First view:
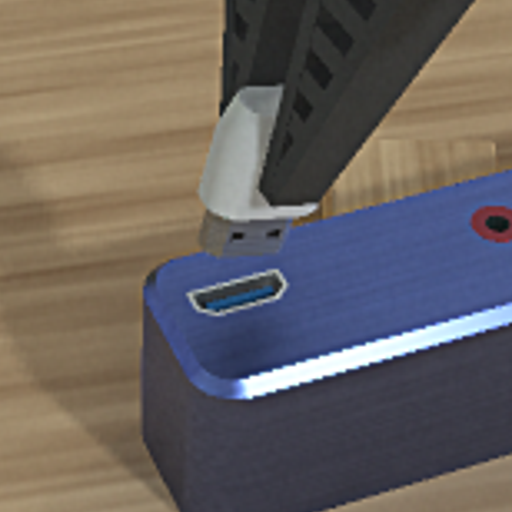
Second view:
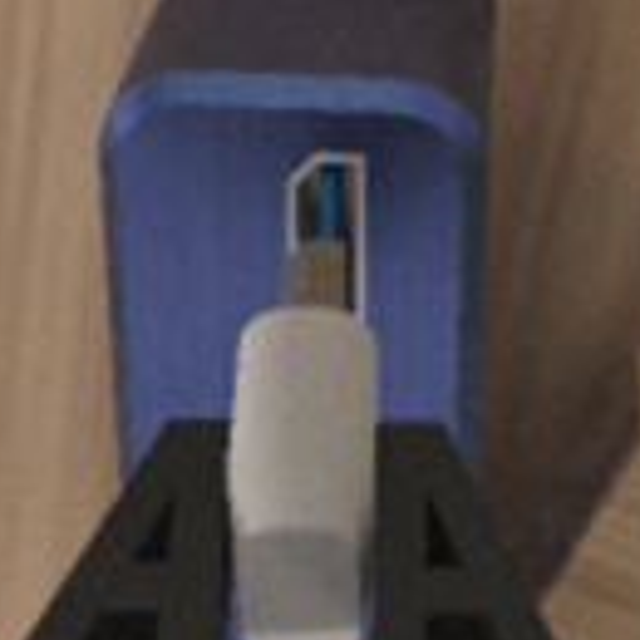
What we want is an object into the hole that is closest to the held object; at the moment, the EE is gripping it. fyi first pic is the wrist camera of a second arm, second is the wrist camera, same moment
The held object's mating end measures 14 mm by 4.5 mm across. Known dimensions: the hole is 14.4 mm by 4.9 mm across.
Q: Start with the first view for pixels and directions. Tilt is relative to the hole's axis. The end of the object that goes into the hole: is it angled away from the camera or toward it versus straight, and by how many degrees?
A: Toward the camera, 9°

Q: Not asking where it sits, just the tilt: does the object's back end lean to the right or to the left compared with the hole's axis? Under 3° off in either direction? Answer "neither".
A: right

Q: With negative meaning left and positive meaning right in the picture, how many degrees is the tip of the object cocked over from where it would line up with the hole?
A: -11°
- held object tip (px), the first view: [242, 248]
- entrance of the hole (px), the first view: [240, 294]
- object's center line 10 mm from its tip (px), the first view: [258, 195]
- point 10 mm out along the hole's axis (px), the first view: [243, 248]
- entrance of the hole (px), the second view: [326, 239]
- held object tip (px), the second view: [315, 303]
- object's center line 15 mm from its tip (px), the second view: [307, 454]
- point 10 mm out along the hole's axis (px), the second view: [313, 304]
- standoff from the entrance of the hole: 9.9 mm
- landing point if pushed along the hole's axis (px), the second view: [328, 239]
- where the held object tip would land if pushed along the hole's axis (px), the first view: [239, 293]

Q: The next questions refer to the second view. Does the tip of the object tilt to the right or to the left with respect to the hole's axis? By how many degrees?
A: 6° left
